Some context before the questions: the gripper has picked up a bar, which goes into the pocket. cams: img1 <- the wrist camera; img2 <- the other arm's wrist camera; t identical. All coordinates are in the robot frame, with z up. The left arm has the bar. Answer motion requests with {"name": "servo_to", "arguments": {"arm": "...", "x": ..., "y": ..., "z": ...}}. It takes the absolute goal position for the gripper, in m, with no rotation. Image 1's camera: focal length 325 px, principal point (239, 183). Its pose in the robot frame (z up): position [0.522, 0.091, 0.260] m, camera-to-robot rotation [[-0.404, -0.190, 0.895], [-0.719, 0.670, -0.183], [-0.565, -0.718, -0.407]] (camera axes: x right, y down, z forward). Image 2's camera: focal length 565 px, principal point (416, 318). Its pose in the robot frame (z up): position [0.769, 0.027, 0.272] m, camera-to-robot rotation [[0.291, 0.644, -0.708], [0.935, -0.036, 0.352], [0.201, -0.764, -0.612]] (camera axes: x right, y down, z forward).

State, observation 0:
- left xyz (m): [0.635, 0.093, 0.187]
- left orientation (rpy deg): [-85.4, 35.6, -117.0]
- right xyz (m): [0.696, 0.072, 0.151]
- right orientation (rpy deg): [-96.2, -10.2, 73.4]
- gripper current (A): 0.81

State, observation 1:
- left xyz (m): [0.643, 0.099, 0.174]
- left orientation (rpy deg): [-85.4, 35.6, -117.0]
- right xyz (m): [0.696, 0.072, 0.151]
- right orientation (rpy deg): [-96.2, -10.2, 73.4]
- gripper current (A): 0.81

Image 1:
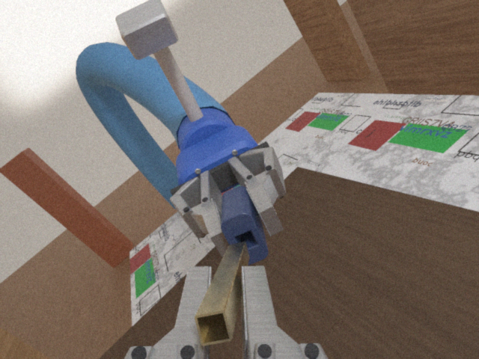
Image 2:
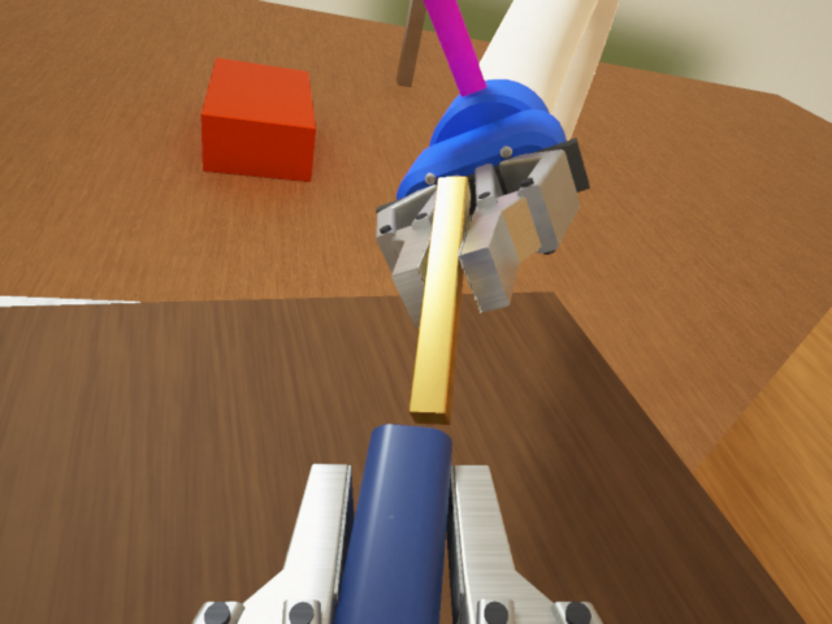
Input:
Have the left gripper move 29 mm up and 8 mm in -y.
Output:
{"name": "servo_to", "arguments": {"arm": "left", "x": 0.643, "y": 0.091, "z": 0.203}}
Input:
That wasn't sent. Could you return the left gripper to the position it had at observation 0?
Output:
{"name": "servo_to", "arguments": {"arm": "left", "x": 0.635, "y": 0.093, "z": 0.187}}
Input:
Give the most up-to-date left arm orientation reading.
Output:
[-85.4, 35.6, -117.0]
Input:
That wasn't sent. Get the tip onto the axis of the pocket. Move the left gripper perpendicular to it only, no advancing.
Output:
{"name": "servo_to", "arguments": {"arm": "left", "x": 0.641, "y": 0.096, "z": 0.170}}
